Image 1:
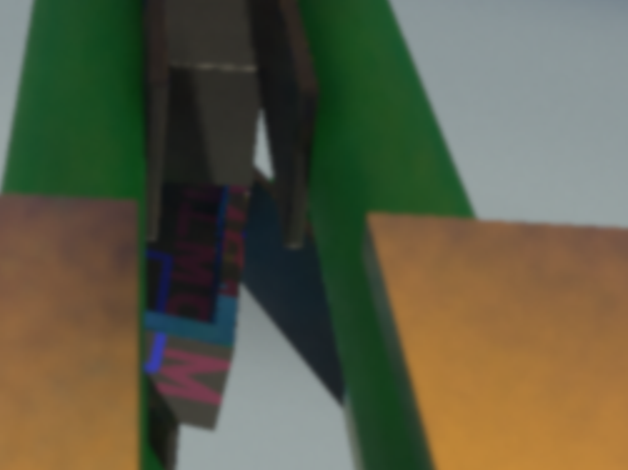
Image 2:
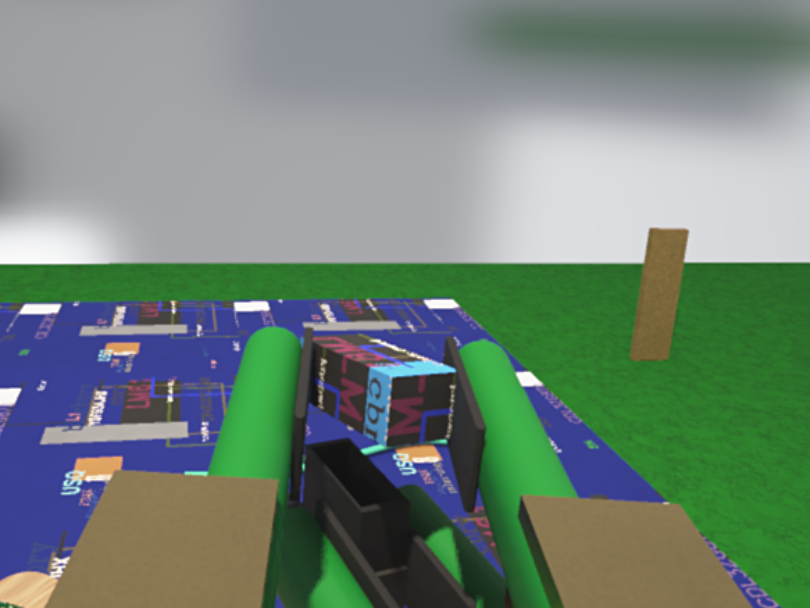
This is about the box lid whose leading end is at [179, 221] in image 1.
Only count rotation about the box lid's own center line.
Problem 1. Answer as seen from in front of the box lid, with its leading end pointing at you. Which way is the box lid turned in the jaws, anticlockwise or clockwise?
clockwise
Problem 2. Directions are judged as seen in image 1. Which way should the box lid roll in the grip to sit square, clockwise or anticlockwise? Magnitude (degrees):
anticlockwise, 31°
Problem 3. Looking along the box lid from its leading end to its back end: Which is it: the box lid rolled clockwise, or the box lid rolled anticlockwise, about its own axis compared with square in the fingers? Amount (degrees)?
clockwise, 31°
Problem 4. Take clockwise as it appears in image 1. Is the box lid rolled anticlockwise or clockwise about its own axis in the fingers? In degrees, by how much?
clockwise, 31°
